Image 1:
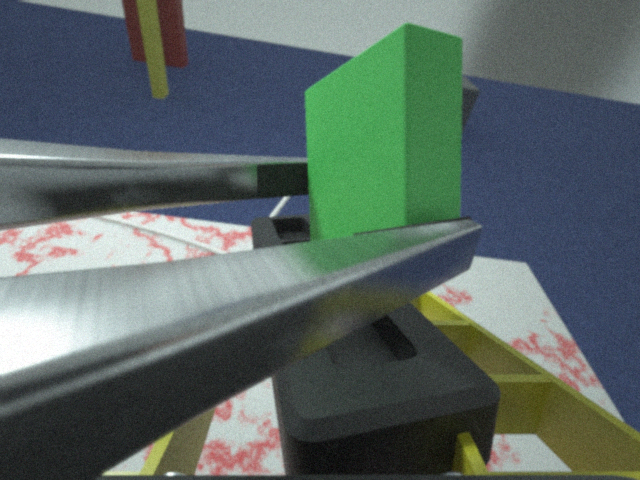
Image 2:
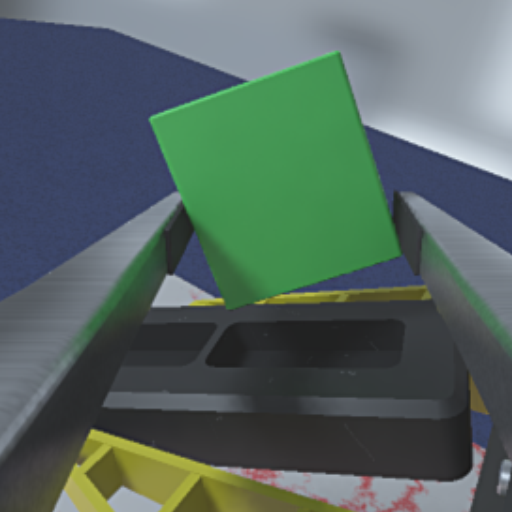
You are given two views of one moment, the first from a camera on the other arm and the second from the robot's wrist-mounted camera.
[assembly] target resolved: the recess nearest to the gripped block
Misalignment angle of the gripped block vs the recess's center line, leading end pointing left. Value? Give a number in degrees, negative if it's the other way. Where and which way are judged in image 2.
-9
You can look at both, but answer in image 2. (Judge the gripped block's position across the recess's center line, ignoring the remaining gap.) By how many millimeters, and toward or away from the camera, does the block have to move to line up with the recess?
4 mm toward the camera.
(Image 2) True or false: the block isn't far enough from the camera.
False
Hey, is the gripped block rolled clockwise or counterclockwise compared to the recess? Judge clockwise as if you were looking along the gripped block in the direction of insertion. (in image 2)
Counterclockwise
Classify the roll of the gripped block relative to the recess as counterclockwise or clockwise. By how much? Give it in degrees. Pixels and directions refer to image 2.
15° counterclockwise
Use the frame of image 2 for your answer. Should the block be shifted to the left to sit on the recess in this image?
Yes
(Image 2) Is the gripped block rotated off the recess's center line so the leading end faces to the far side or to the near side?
Near side
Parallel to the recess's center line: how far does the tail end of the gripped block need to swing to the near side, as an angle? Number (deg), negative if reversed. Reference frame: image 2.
4
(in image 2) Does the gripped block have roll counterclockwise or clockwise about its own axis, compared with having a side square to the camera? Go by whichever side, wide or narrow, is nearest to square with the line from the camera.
Clockwise
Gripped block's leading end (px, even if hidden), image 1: (372, 260)
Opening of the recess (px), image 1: (347, 311)
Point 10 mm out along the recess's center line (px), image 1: (347, 274)
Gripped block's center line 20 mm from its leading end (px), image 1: (371, 172)
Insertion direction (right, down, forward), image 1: [0.02, 0.96, 0.28]
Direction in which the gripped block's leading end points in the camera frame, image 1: [0.03, 0.99, 0.12]
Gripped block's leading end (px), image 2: (313, 272)
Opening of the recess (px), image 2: (304, 342)
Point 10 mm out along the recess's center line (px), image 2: (296, 301)
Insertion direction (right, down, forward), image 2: [0.17, 0.93, 0.32]
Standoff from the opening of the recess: 14 mm
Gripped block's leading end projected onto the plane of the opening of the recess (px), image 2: (324, 329)
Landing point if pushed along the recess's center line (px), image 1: (371, 315)
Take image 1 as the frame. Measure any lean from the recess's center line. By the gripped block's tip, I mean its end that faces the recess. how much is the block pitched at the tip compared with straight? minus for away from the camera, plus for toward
+10°
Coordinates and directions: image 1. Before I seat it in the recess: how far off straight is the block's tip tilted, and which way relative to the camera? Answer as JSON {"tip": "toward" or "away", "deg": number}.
{"tip": "toward", "deg": 10}
